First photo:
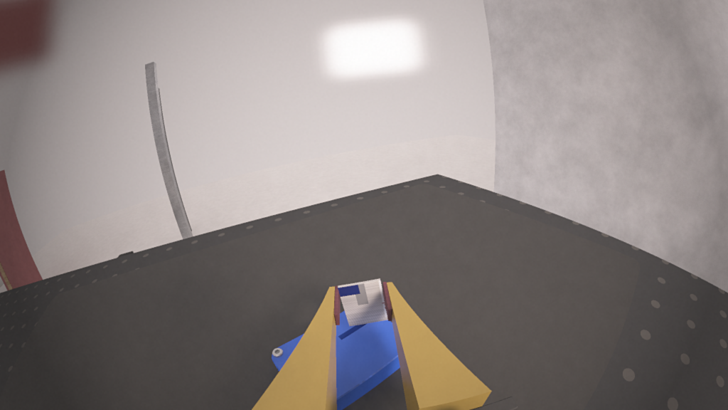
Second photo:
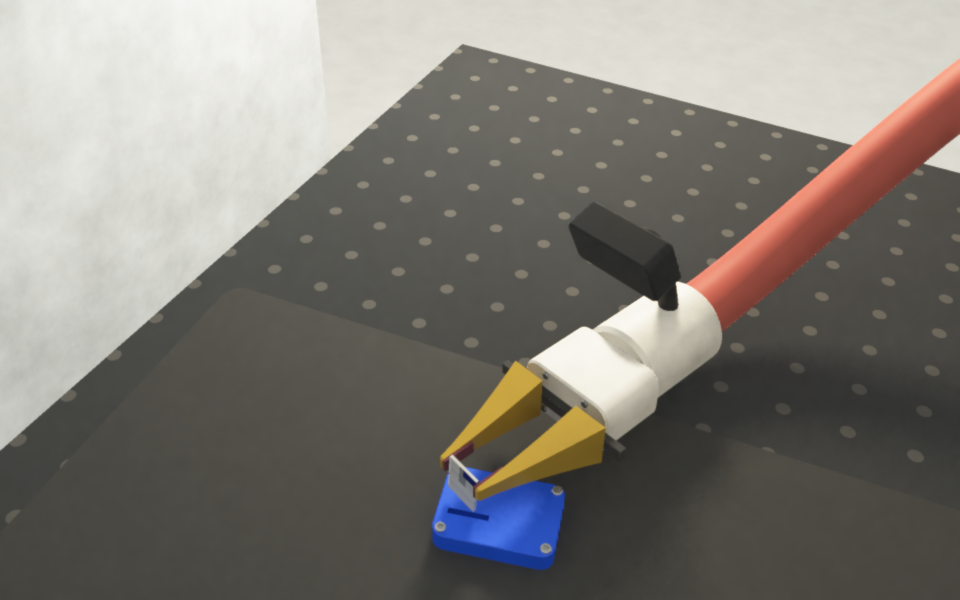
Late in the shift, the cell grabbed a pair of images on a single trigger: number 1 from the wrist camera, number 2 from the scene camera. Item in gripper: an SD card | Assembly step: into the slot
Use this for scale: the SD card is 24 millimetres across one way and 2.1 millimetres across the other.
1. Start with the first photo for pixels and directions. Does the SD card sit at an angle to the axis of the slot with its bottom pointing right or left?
right
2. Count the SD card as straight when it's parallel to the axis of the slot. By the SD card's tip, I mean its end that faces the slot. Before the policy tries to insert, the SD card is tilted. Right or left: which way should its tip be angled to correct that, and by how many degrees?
Left, 4.0 degrees
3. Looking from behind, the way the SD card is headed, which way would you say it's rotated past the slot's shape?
Clockwise.
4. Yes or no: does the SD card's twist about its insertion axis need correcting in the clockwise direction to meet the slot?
No
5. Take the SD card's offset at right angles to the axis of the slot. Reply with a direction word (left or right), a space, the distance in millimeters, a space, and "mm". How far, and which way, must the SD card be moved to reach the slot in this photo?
left 8 mm
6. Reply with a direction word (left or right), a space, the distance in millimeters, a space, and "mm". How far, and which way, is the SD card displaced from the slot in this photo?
right 8 mm
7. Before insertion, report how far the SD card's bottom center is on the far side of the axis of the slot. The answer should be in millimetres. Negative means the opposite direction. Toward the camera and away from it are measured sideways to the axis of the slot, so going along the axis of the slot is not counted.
-2
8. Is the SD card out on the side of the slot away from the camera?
No
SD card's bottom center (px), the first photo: (368, 322)
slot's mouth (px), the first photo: (356, 327)
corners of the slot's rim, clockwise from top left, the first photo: (337, 336), (369, 316), (373, 319), (341, 339)
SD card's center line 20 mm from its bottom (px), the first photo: (362, 299)
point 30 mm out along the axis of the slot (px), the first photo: (349, 293)
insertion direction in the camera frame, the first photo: [0.11, 0.93, 0.36]
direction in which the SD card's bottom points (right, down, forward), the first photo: [0.18, 0.92, 0.35]
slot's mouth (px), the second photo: (468, 514)
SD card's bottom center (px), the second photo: (461, 498)
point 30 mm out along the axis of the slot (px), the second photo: (469, 484)
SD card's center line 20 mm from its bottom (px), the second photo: (463, 479)
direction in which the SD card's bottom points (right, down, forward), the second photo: [-0.06, 0.70, 0.71]
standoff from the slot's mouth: 6 mm
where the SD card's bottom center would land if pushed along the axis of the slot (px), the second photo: (461, 503)
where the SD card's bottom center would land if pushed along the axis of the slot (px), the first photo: (369, 328)
